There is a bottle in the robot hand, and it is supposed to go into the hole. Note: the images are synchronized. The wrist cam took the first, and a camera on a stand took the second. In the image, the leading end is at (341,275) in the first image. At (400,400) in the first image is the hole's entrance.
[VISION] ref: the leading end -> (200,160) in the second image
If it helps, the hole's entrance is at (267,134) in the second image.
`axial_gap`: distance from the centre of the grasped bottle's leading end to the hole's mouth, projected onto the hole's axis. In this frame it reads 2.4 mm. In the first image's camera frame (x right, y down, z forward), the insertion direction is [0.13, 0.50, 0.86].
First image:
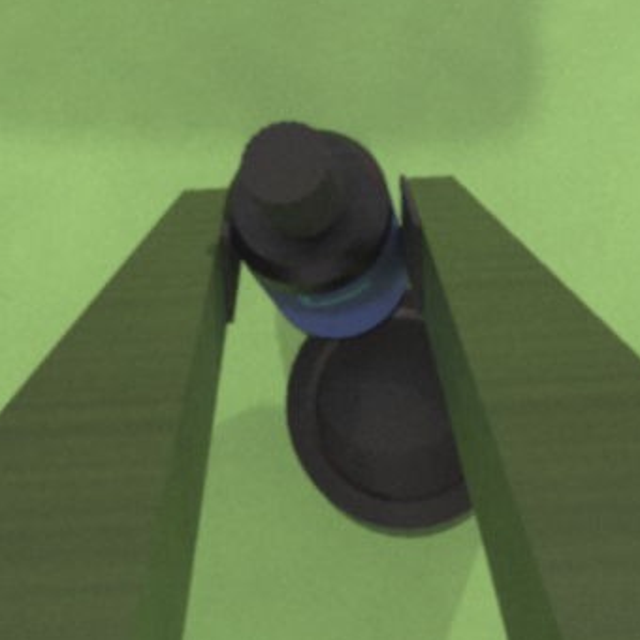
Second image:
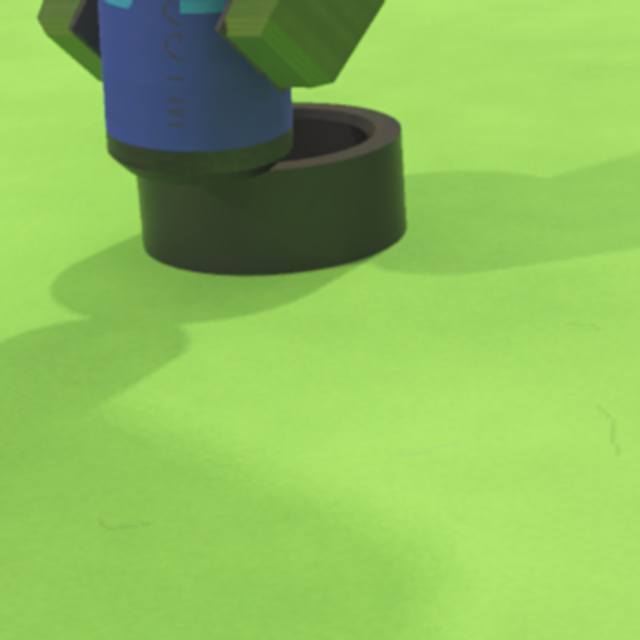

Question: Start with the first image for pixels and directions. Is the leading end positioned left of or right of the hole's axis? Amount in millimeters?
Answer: 4.7 mm left
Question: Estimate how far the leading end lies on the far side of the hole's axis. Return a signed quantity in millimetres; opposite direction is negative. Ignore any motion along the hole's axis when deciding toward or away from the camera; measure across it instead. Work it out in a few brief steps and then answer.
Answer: The first image: leading end at (341,275), hole at (400,400)
The second image: leading end at (200,160), hole at (267,134)
Let g be the gap along the axis, d the offset away from the first image's camera, and s the offset to the right in the first image
s ≈ -4.7 mm
In the first image it looks 21.4 mm out along the axis: 0.21 g + 0.98 d + 0.07 s = 21.4
In the second image it looks -2.7 mm out along the axis: 0.97 g - 0.2 d + 0.15 s = -2.7
Solving: g = 2.4 mm, d = 21.7 mm
=> 21.7
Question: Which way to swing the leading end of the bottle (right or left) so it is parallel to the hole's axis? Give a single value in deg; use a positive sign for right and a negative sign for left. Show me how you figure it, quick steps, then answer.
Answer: Leading end at (341,275)
30 mm back along its center line: (307,207)
If it were straight, that would be at (321,204)
The difference has a component of 14.8 px left
At about 7.04 px/mm, that's 14.8 / 7.04 = 2.1 mm
Its upper end leans asin(2.1 / 30) = 4° that way, so its leading end points right
=> -4
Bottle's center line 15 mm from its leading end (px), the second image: (196,46)
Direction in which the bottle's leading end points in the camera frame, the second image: [-0.01, 0.92, 0.39]
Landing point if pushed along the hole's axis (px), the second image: (202,178)
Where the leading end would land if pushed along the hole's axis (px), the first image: (342,279)
